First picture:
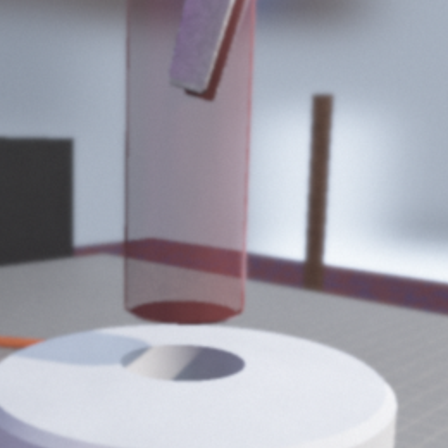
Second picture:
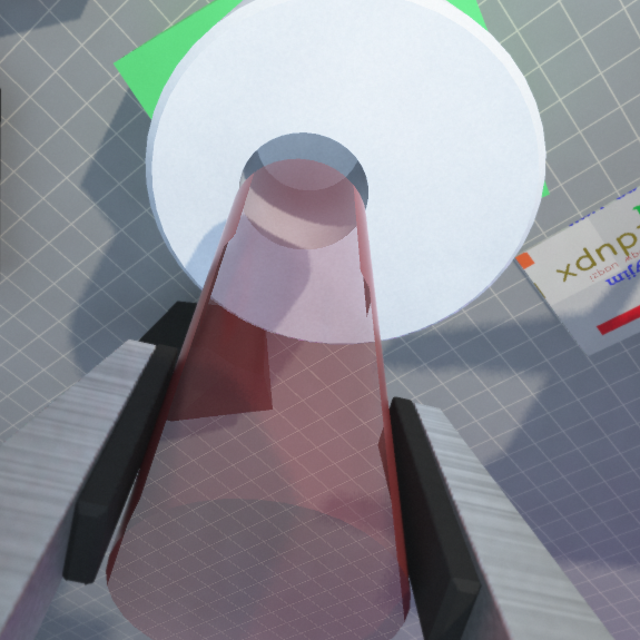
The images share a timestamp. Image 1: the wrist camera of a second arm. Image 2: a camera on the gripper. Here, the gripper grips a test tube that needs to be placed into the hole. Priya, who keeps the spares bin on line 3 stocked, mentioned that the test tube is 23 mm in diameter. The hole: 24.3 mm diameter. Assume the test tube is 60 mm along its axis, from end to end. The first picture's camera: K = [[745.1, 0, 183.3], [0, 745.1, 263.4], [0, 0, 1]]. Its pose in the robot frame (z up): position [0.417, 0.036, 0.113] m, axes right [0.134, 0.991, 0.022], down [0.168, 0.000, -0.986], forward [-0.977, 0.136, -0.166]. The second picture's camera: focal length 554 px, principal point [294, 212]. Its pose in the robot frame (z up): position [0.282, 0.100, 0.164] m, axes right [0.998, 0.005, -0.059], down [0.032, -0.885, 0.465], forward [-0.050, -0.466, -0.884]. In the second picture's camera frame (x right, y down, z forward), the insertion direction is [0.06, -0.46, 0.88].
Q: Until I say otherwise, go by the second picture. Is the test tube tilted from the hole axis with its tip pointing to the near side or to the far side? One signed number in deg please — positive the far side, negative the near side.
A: 0
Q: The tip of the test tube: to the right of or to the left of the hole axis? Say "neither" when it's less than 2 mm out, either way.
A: neither
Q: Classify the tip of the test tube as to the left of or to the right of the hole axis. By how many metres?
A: Left, 0.0004 m
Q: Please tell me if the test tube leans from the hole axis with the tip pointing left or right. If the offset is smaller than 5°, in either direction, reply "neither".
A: neither
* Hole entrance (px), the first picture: [182, 361]
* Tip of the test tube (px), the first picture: [183, 312]
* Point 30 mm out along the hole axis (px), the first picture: [186, 207]
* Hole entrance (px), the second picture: [303, 194]
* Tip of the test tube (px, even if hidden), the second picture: [298, 218]
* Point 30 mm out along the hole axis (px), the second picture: [293, 287]
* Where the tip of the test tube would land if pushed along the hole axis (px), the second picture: [301, 194]
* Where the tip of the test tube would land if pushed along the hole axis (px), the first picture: [182, 361]
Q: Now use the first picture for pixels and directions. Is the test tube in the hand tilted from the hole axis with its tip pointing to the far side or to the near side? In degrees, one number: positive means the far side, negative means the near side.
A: 0
